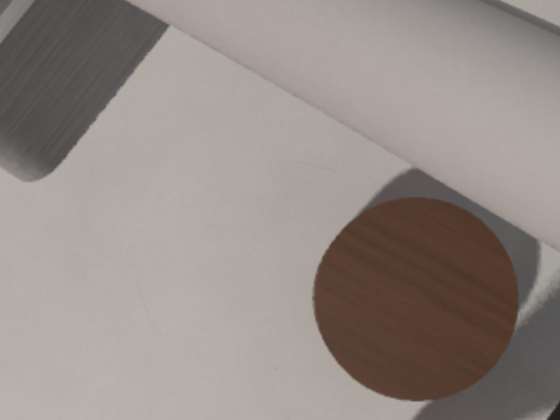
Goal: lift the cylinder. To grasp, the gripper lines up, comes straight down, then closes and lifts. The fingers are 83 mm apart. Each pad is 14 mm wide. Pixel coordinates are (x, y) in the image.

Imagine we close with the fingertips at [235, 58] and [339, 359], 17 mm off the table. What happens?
A finger hits the cylinder on the way in.
